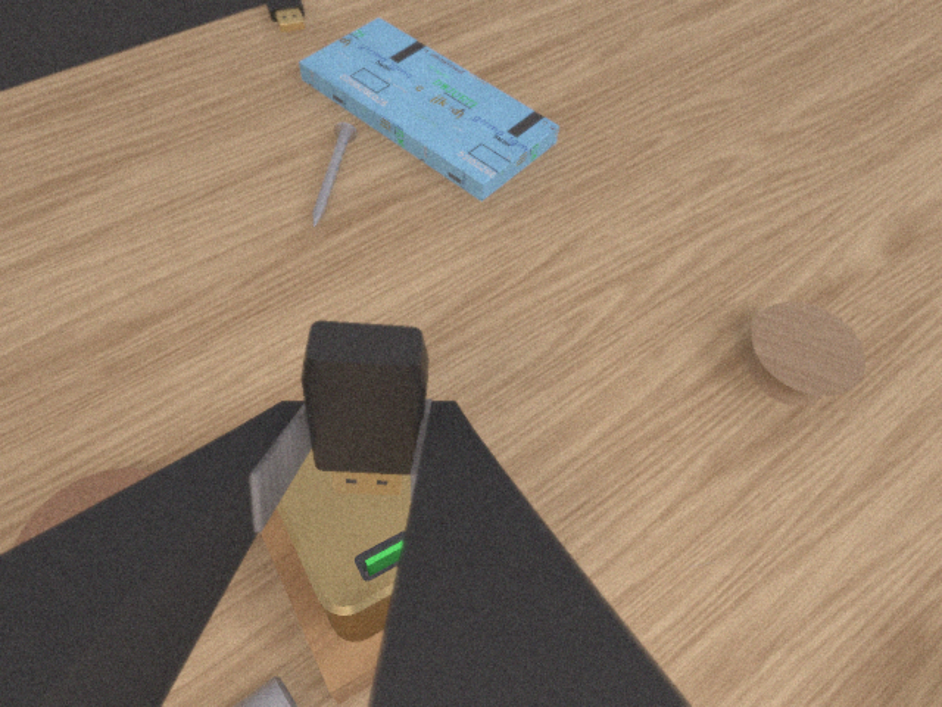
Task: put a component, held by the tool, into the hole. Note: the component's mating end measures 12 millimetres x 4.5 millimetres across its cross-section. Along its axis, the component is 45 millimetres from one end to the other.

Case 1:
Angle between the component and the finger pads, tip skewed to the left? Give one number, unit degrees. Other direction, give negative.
6

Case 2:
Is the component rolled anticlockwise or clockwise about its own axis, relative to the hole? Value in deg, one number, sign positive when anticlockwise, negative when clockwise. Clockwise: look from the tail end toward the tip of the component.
-30

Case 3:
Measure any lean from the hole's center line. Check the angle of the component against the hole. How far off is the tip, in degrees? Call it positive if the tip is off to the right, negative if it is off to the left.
-4°

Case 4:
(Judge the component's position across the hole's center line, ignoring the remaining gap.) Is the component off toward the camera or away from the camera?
away from the camera

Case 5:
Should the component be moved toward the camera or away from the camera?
toward the camera
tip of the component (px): (368, 483)
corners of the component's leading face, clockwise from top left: (336, 470), (401, 473), (400, 496), (333, 493)
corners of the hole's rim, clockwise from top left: (357, 559), (405, 533), (415, 551), (366, 577)
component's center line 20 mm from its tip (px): (367, 432)
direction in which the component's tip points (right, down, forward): [-0.11, 0.56, 0.82]
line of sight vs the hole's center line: 17°
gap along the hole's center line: 41.6 mm
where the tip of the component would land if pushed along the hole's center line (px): (380, 553)
